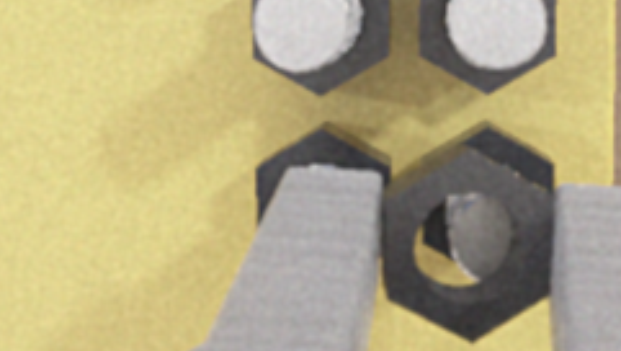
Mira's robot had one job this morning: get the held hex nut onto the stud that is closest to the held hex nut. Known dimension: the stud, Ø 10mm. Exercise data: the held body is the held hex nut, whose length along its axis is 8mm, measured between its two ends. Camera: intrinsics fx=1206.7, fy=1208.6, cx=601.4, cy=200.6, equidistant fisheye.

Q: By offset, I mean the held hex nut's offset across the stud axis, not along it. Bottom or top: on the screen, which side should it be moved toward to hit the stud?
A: bottom
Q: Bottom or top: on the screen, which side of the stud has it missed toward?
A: top
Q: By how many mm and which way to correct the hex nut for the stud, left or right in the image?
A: 3.9 mm right
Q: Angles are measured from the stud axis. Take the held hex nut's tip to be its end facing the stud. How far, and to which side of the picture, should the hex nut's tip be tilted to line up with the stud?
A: 6° to the right
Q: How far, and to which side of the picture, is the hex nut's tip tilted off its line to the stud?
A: 6° to the left
